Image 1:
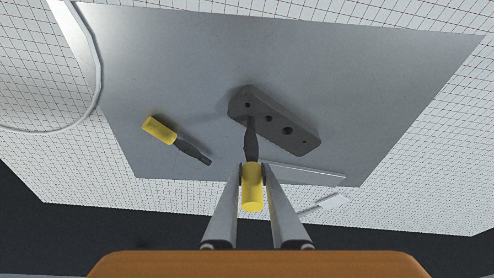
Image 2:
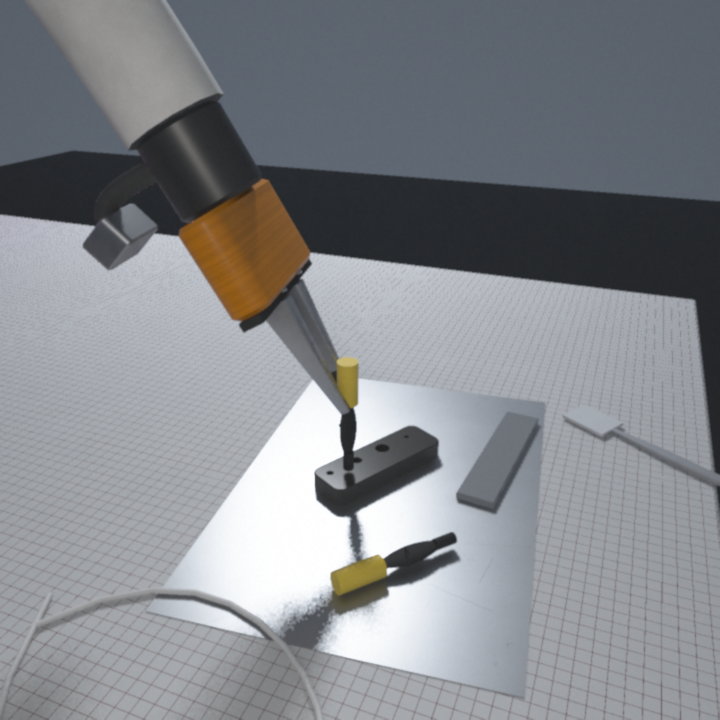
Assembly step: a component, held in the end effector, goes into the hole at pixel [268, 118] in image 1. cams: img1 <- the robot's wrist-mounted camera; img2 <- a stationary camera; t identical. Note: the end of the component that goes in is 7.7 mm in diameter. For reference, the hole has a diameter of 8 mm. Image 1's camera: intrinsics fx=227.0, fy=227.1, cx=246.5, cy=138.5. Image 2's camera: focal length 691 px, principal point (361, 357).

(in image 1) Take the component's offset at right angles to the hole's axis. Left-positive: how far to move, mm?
-15.8 mm

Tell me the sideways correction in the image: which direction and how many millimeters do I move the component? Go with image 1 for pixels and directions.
Right, 15.8 mm

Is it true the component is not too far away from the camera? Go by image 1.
Yes

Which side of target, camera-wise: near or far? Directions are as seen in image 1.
Near.

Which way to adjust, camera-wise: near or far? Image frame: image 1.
Far.
